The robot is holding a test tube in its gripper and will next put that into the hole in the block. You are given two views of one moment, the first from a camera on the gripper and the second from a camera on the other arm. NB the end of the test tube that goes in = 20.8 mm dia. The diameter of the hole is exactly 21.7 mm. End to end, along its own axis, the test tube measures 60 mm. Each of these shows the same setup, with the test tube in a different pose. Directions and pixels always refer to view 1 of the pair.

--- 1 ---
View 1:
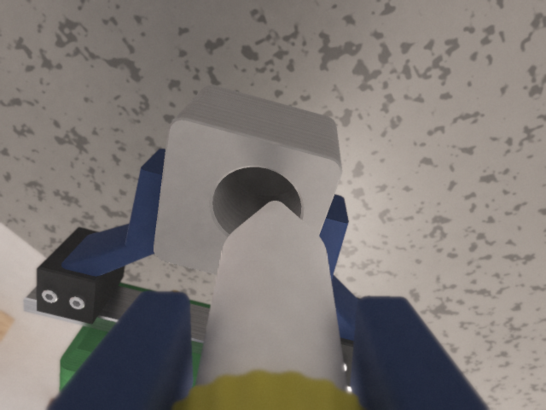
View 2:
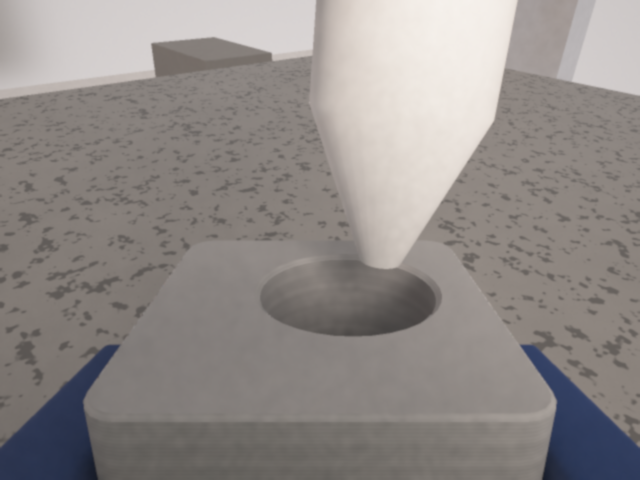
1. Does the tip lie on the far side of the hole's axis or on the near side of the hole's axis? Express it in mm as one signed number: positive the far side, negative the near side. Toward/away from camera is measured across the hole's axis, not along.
-2.3
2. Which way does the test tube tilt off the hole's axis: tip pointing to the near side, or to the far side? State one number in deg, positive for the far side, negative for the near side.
0
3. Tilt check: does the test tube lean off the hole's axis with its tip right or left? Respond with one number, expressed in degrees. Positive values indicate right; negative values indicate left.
-4
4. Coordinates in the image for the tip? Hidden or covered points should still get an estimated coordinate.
(275, 210)
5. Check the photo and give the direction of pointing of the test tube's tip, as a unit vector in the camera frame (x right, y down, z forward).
[0.02, -0.52, 0.85]

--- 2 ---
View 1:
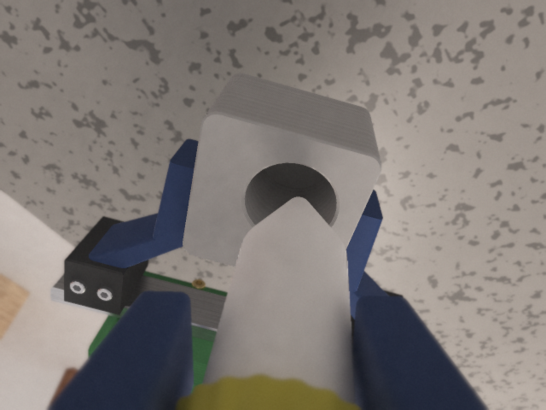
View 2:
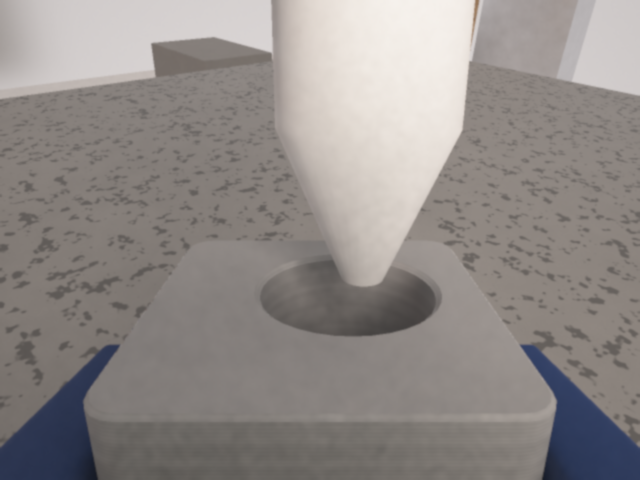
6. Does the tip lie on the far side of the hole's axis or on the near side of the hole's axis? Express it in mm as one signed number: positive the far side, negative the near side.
-0.7
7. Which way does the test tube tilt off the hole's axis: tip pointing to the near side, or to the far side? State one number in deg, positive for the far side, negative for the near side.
0
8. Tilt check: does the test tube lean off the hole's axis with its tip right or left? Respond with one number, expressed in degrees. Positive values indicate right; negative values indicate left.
0
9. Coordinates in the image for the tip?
(298, 206)
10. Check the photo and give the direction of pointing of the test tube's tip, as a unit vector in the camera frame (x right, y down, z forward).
[0.11, -0.54, 0.83]

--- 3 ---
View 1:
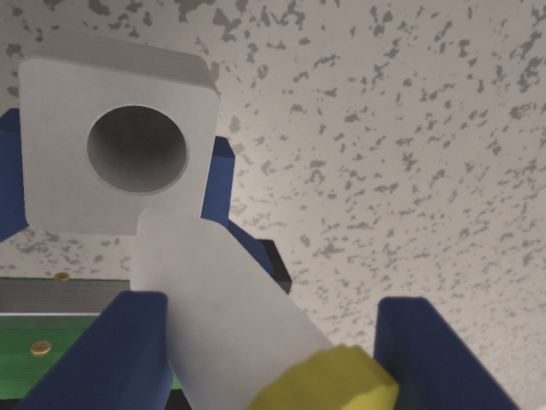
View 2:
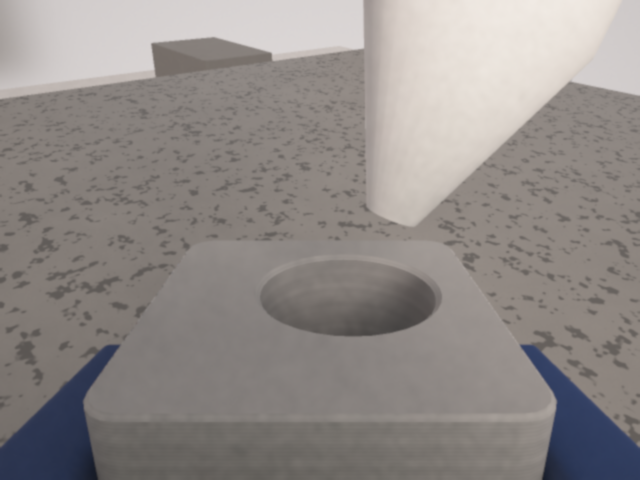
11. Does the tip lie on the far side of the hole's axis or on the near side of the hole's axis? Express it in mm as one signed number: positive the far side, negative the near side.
9.4
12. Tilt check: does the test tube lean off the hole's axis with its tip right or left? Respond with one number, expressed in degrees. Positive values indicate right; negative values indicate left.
-20
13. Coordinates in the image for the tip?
(150, 217)
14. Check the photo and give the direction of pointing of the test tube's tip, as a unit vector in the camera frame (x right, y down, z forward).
[-0.56, -0.48, 0.68]
